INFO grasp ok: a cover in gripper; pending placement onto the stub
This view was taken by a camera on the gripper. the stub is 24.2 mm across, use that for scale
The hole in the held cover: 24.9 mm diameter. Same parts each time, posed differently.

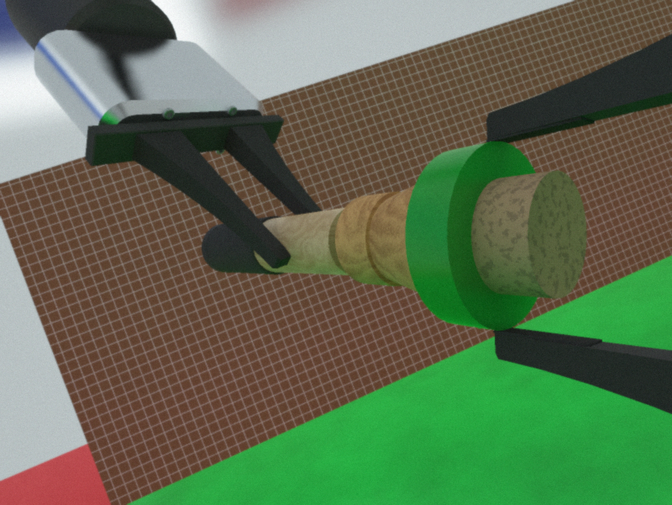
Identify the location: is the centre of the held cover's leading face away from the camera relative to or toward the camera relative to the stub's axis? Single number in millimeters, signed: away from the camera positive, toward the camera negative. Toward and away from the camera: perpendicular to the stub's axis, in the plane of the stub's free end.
-3.6
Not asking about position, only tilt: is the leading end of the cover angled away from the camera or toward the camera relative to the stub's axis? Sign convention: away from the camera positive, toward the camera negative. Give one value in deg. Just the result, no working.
-2.2
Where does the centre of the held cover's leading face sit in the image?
(368, 239)
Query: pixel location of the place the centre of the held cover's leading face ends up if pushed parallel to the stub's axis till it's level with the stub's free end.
(348, 241)

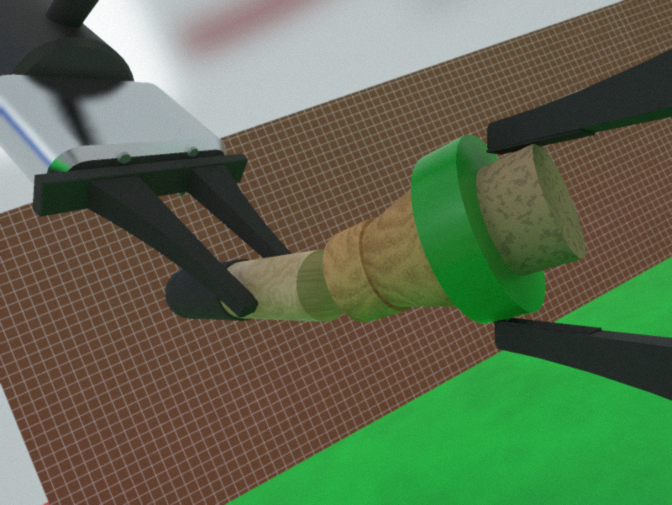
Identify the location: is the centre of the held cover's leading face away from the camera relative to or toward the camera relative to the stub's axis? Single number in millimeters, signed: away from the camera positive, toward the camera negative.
-0.4
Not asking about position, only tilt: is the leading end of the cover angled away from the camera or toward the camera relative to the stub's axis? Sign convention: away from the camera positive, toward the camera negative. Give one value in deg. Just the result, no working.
-10.3
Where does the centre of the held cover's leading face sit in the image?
(354, 276)
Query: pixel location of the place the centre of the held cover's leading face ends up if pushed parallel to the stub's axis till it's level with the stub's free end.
(324, 278)

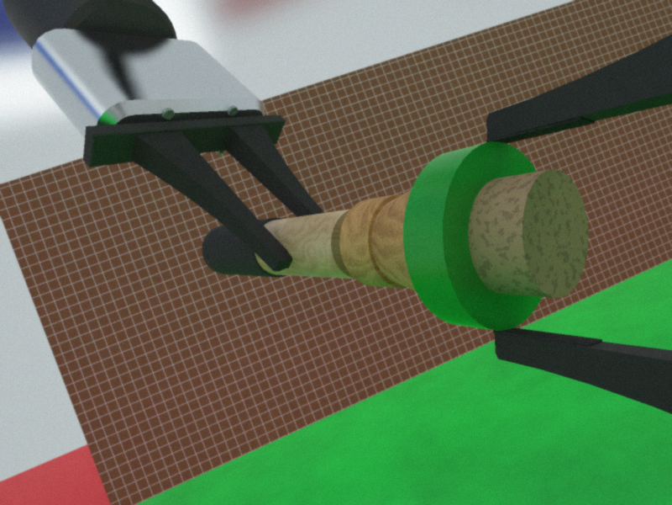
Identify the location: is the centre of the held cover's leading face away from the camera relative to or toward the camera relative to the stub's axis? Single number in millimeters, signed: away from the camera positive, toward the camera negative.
0.0
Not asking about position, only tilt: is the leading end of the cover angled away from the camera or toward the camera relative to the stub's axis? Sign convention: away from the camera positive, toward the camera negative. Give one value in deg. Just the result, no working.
+0.5
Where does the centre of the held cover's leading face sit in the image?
(373, 242)
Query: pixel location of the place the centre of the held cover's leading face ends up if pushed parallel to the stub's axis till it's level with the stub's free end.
(359, 243)

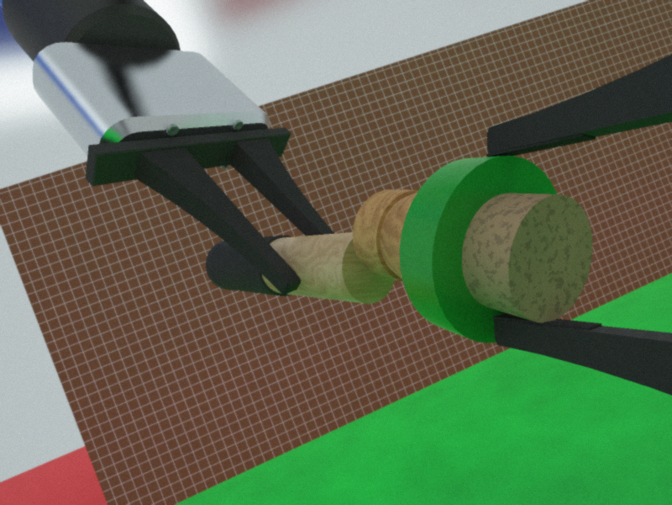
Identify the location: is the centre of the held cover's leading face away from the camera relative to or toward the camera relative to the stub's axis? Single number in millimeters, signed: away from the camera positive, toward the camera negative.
+5.8
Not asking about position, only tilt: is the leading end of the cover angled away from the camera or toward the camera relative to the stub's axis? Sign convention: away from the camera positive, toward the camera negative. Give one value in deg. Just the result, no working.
+8.0
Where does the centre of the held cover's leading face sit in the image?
(388, 232)
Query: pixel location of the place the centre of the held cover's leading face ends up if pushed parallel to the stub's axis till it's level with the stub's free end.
(382, 233)

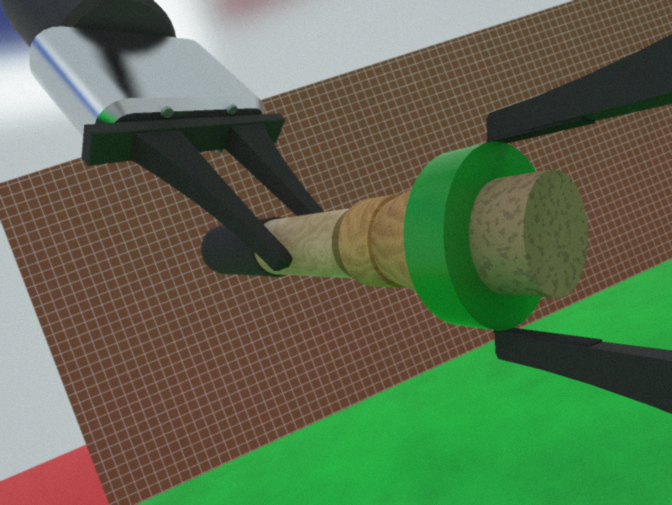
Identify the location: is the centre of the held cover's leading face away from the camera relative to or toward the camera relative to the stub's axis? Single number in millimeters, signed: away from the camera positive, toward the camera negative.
0.0
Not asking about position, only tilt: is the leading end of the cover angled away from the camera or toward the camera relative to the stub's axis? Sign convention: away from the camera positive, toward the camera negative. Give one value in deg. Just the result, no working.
0.0
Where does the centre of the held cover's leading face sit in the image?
(372, 242)
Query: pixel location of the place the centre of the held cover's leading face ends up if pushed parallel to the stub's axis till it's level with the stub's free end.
(360, 243)

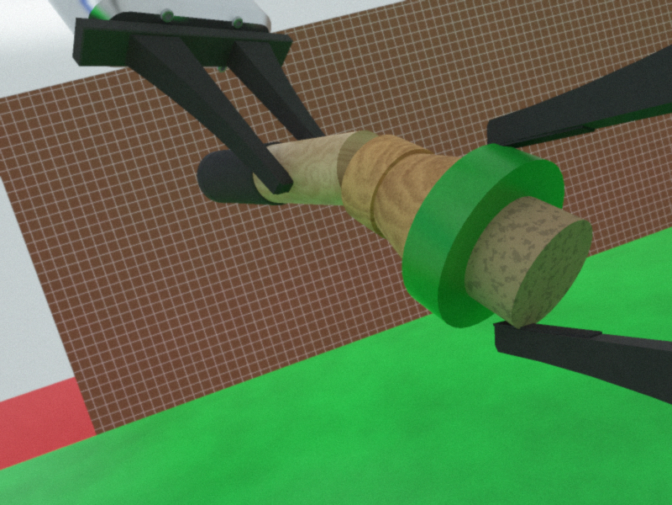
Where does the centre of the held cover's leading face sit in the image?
(377, 179)
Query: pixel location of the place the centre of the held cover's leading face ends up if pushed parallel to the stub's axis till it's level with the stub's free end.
(366, 179)

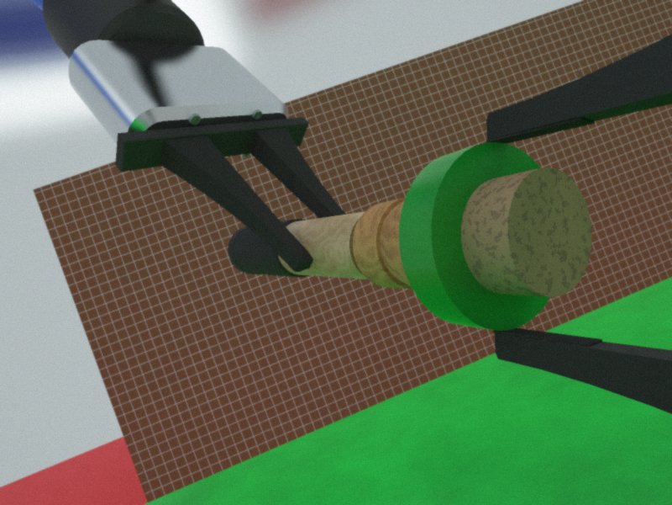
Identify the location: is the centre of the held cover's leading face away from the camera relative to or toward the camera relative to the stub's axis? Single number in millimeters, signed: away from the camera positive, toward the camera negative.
0.0
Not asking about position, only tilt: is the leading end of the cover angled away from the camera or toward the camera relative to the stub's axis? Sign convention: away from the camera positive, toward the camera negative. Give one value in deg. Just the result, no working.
+4.5
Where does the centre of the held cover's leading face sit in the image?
(388, 244)
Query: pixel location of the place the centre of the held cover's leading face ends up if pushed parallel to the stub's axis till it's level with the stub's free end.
(377, 245)

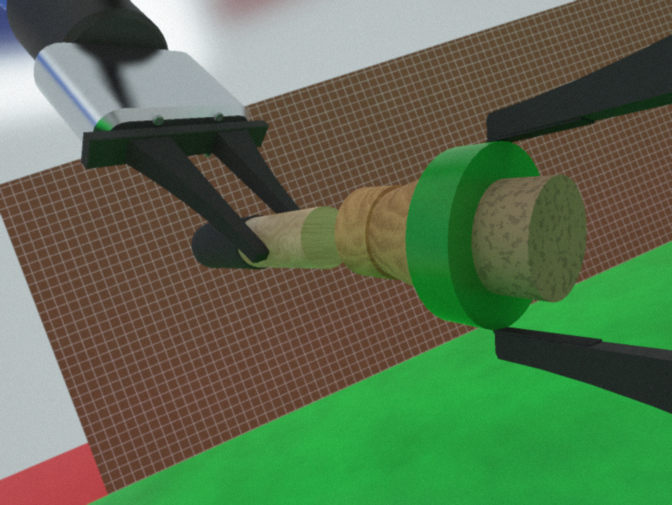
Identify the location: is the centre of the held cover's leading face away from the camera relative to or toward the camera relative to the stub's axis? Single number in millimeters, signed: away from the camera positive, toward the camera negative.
-4.9
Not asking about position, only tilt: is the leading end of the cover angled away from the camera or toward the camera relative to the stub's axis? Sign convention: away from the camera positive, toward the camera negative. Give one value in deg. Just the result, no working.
-2.3
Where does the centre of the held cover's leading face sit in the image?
(367, 231)
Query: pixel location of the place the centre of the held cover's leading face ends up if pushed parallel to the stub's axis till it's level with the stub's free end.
(316, 235)
